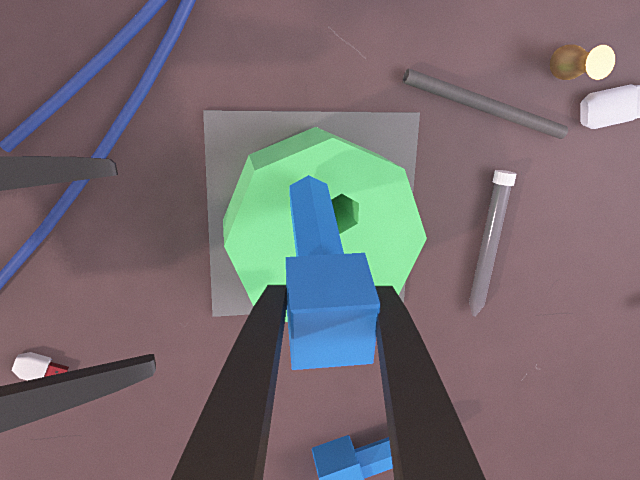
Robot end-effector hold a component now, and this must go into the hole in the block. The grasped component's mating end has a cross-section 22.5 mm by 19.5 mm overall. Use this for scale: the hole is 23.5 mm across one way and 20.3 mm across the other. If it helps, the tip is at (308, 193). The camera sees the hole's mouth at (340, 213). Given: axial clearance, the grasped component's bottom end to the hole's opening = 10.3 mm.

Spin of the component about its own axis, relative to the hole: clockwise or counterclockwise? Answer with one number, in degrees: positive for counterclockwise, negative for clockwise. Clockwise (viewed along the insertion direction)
+3
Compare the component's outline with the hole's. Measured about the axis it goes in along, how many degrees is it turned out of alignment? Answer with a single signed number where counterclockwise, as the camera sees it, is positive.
+3 degrees
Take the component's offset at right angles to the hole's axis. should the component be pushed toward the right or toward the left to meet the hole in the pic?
toward the right
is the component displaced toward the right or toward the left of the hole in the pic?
toward the left
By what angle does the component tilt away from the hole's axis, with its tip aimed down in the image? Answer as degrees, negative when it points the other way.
-18
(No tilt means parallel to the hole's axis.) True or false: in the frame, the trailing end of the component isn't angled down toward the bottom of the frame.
False
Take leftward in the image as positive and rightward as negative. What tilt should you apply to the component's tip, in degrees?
4°
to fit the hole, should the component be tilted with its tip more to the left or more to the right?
left
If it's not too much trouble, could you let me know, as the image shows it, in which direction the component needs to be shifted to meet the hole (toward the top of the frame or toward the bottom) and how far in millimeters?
Toward the bottom of the frame, 15.1 mm
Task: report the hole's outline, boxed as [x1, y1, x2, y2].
[322, 194, 359, 232]
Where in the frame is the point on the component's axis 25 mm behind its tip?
(313, 220)
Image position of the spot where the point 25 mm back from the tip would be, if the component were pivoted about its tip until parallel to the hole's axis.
(317, 205)
